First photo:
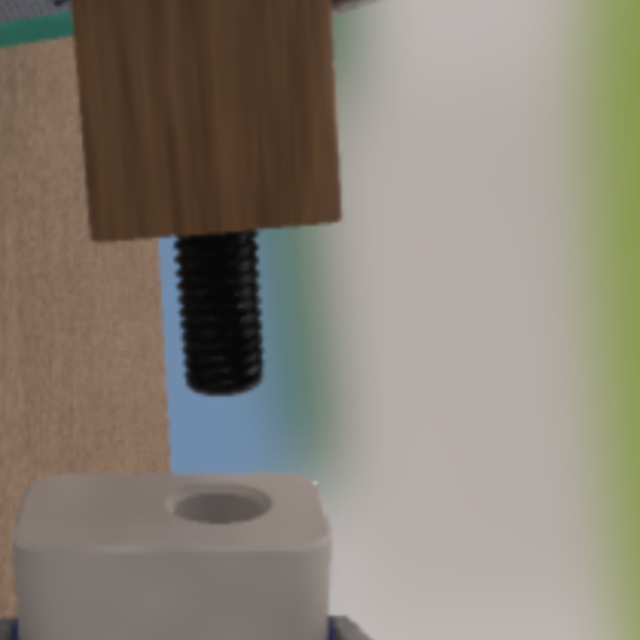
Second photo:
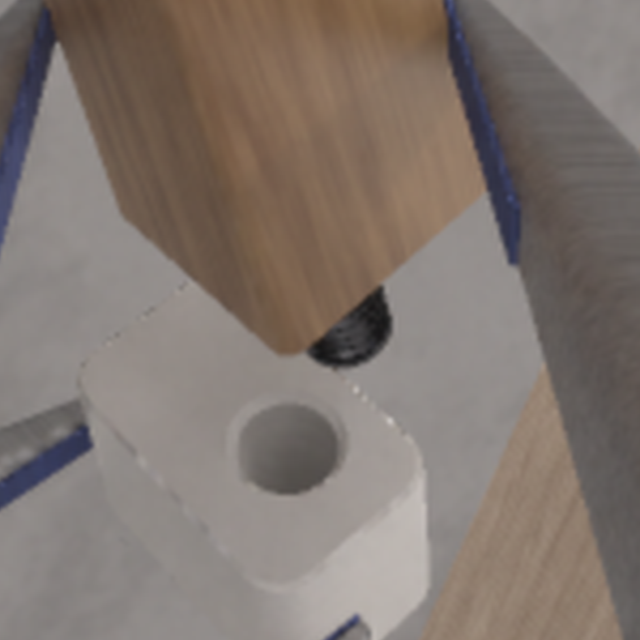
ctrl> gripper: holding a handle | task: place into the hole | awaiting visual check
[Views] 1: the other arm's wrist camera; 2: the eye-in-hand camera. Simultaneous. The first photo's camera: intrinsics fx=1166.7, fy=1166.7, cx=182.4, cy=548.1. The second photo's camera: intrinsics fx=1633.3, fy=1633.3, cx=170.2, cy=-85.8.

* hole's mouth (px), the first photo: (218, 502)
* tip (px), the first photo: (224, 381)
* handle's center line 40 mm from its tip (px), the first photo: (201, 27)
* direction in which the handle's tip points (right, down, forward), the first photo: [0.08, 0.86, 0.51]
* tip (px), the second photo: (345, 329)
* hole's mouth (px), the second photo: (286, 442)
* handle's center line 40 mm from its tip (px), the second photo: (257, 61)
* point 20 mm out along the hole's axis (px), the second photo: (269, 328)
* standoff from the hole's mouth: 1.2 cm
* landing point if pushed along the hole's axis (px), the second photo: (353, 399)
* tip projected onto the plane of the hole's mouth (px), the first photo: (223, 475)
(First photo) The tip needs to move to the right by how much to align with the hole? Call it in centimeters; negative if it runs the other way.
-0.1
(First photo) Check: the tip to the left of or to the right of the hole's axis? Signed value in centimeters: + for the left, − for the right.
-0.1
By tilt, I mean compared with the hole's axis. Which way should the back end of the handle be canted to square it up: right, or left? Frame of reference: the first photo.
It should be canted right.
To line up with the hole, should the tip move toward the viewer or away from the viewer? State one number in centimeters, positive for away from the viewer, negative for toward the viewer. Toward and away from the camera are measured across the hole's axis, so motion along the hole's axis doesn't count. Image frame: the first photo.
-0.9
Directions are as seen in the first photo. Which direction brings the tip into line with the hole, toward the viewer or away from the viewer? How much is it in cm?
toward, 0.9 cm
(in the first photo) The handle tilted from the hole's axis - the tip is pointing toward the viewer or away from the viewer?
away
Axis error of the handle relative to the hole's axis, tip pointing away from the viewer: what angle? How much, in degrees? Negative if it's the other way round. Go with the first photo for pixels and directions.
6.0
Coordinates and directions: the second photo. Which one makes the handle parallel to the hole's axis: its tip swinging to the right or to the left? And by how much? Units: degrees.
left, 7.4°
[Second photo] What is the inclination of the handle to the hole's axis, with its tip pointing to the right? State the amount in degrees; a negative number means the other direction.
7.4
